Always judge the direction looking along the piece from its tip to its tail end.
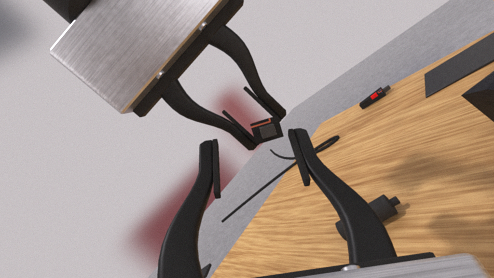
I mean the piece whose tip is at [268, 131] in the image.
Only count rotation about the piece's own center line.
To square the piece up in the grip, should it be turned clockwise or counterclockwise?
counterclockwise
